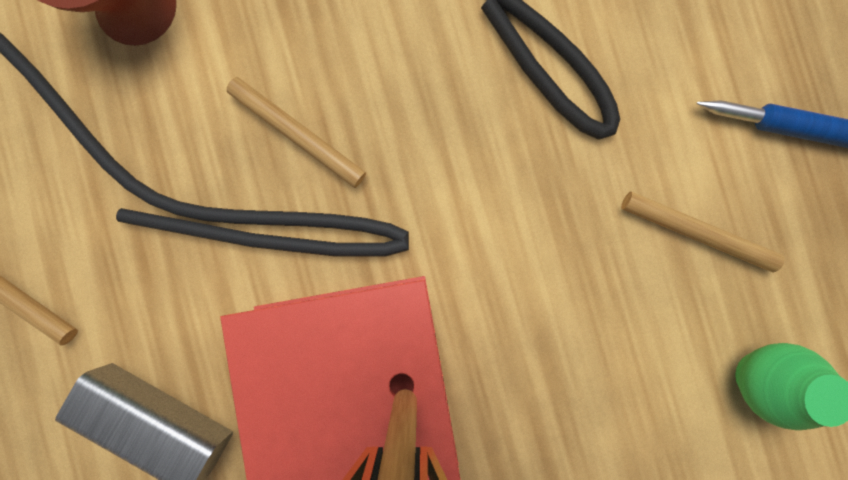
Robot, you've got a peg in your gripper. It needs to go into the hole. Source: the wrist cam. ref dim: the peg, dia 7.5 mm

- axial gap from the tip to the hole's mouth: 0 mm
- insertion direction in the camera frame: [0.00, 0.04, 1.00]
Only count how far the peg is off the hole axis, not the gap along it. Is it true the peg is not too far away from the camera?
No
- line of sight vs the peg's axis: 17 degrees
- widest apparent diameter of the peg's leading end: 24 px
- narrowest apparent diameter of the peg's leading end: 23 px
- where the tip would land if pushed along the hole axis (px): (405, 401)
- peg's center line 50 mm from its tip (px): (397, 472)
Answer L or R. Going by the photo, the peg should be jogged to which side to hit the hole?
L
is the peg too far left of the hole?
no
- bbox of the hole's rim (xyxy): [389, 373, 413, 398]
